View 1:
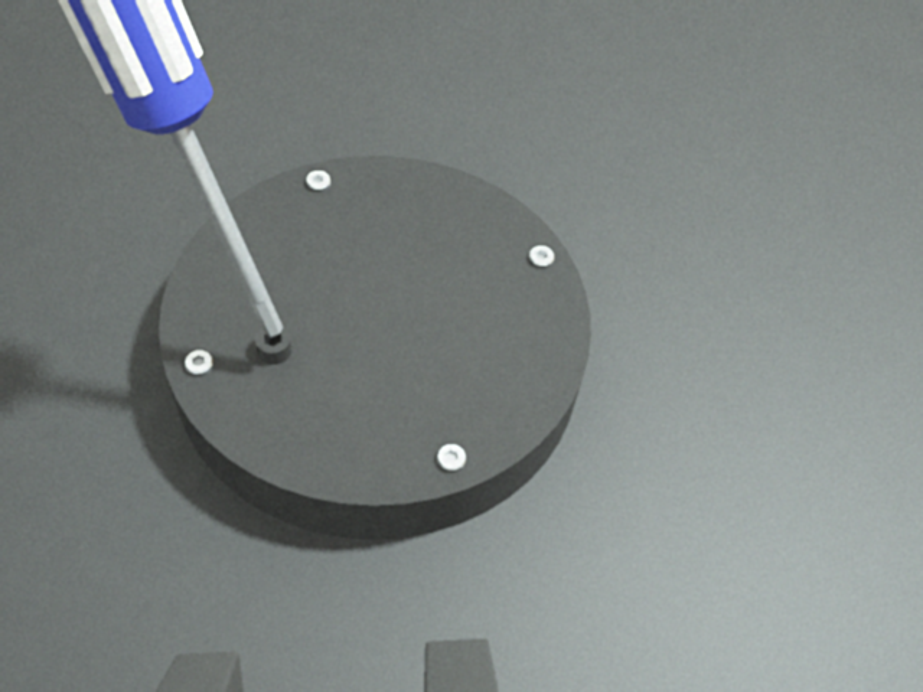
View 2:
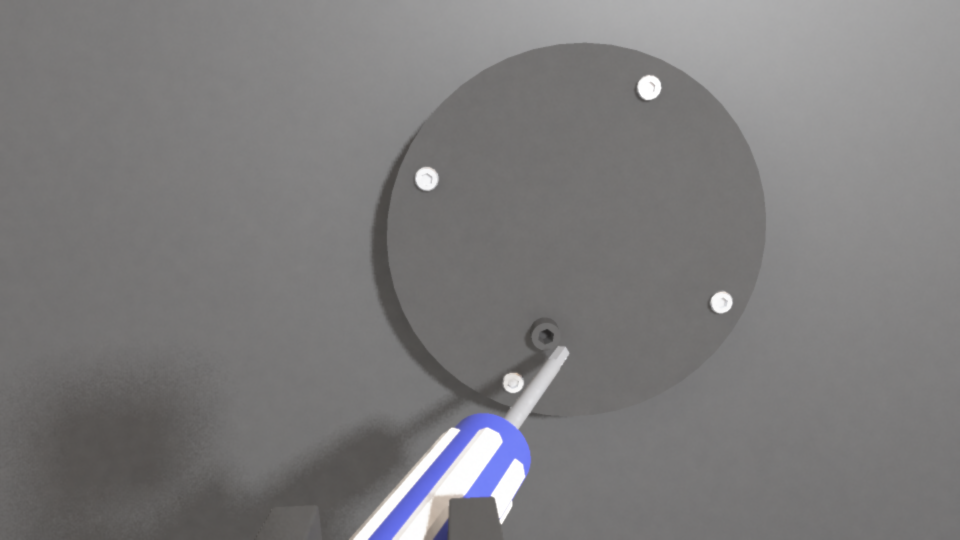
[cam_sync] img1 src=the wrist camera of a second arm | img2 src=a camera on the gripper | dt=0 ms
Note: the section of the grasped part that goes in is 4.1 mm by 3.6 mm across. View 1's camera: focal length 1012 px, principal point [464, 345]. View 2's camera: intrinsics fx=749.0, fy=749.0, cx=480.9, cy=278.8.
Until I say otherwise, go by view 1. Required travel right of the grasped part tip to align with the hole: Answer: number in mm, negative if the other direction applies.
-0.6
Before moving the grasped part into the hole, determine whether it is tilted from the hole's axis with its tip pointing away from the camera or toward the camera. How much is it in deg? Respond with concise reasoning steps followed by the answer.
If it were straight, the grasped part would be seen about 36° from end-on
It's seen about 54° from end-on
Its back end leans 54 - 36 = 18° away from the camera, so its tip points toward the camera
=> Toward, 18°
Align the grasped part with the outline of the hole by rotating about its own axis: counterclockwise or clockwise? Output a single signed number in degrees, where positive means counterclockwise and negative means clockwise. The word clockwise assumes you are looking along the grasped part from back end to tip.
19
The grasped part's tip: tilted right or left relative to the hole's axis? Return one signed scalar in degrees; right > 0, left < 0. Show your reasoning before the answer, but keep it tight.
Tip at [274, 331]
50 mm back along its center line: [184, 139]
If it were straight, that would be at [250, 174]
The difference has a component of 61.8 px left
At about 5.45 px/mm, that's 61.8 / 5.45 = 11.3 mm
Its back end leans asin(11.3 / 50) = 13° that way, so its tip points right
=> 13
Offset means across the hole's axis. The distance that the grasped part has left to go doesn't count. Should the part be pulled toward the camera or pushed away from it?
pushed
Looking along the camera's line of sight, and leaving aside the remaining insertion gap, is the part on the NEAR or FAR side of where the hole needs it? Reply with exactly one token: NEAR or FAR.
NEAR
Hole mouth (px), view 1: [272, 338]
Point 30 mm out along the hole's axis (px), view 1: [260, 256]
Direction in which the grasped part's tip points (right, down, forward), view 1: [0.22, 0.73, 0.65]
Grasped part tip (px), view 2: [562, 352]
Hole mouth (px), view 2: [546, 336]
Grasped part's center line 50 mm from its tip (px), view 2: [501, 435]
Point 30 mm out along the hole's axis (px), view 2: [559, 377]
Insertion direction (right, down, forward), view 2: [-0.02, -0.25, 0.97]
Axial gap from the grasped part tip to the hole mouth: 8.2 mm
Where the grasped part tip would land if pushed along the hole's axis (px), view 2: [558, 342]
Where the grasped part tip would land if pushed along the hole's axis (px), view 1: [277, 351]
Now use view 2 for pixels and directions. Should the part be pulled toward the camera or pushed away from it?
pulled
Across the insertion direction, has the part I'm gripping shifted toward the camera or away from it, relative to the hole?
It has shifted away from the camera.
